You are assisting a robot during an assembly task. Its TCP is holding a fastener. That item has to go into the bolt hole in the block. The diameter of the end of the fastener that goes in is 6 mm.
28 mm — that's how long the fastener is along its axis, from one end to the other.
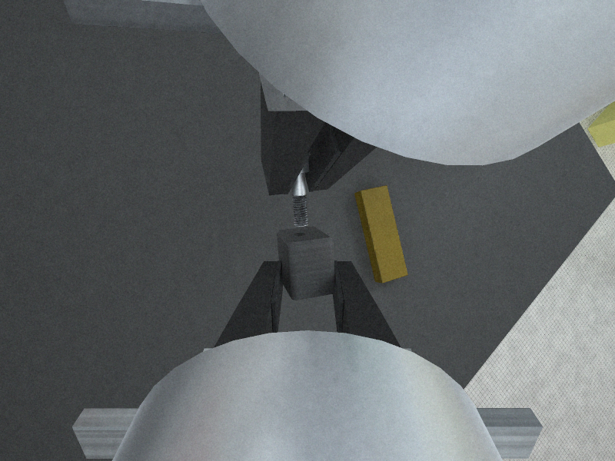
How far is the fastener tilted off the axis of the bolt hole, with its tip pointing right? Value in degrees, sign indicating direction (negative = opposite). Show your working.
Tip at (301, 225)
10 mm back along its center line: (299, 201)
If it were straight, that would be at (299, 201)
The difference has a component of 0.1 px right
At about 2.43 px/mm, that's 0.1 / 2.43 = 0.0 mm
Its back end leans asin(0.0 / 10) = 0° that way
Final answer: 0
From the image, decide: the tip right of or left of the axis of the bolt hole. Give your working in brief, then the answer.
Tip at (301, 225), bolt hole at (297, 234)
Gap along the axis ≈ 5.4 mm
Pushed straight in, it lands at (301, 237)
Its miss has a component of 4.1 px right
Scale that way ≈ 2.32 px/mm
Offset = 4.1 / 2.32 = 1.8 mm
Final answer: Right
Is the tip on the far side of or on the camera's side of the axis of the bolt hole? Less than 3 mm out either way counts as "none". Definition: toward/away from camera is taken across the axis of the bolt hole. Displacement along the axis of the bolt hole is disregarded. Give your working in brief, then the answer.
Tip at (301, 225), bolt hole at (297, 234)
Gap along the axis ≈ 5.4 mm
Pushed straight in, it lands at (301, 237)
Its miss has a component of 3.5 px towards the camera
Scale that way ≈ 0.56 px/mm
Offset = 3.5 / 0.56 = 6.2 mm
Final answer: Camera's side
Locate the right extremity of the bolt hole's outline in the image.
(305, 233)
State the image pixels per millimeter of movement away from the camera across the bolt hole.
0.5
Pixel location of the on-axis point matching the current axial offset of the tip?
(296, 222)
